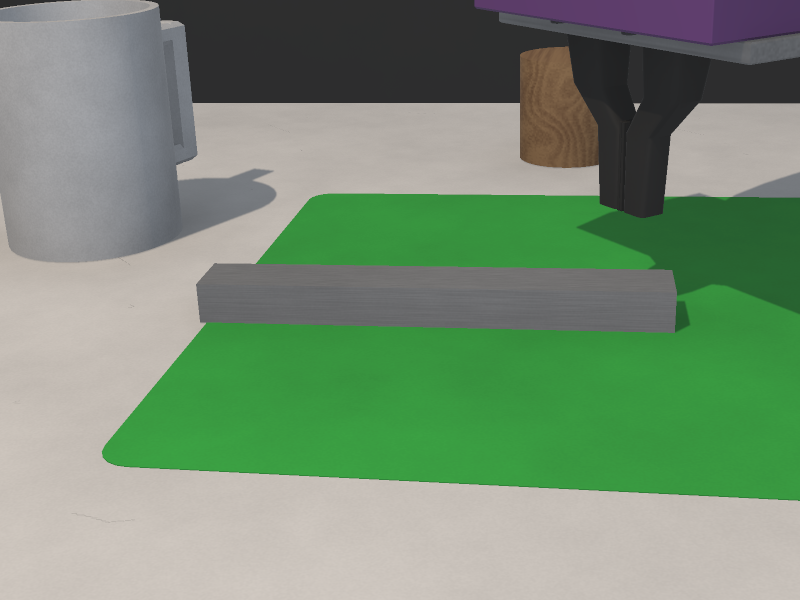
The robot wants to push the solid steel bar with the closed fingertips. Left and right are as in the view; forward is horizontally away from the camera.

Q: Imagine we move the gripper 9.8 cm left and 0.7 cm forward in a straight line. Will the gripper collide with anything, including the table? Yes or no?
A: No
